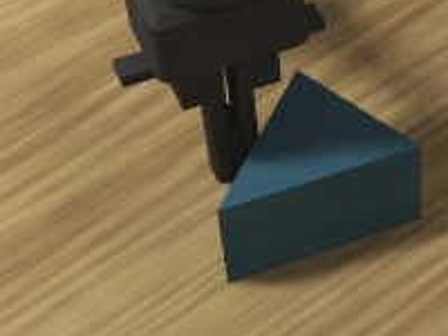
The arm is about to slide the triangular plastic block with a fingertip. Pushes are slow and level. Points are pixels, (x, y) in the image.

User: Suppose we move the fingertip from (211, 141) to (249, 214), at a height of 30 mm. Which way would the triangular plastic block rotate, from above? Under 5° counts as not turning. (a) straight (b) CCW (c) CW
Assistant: b
